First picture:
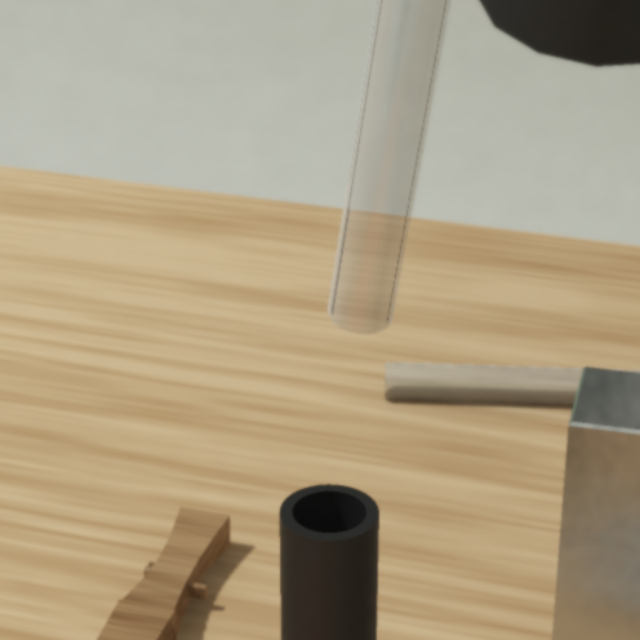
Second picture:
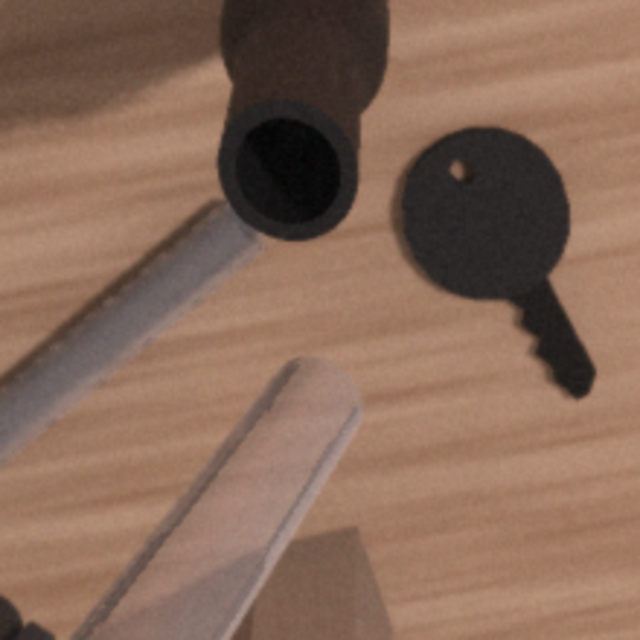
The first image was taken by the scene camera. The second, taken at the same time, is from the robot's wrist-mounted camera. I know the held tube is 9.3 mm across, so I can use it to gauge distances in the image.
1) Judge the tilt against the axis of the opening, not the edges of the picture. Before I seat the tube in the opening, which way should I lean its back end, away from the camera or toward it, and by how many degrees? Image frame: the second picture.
Away from the camera, by 4 degrees.

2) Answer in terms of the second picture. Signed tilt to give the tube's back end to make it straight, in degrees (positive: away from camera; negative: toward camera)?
+4°

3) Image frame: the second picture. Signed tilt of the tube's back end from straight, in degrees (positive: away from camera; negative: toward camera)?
-4°

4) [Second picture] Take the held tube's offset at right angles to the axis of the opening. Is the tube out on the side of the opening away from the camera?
Yes

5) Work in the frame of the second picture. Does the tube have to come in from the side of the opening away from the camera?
Yes

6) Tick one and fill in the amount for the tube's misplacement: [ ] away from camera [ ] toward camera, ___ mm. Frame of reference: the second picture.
Away from camera, 13 mm

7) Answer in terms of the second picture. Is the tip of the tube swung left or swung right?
It's swung right.

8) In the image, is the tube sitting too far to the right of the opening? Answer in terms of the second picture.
Yes

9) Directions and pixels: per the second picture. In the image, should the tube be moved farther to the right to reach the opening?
No

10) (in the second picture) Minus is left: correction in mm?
-5 mm
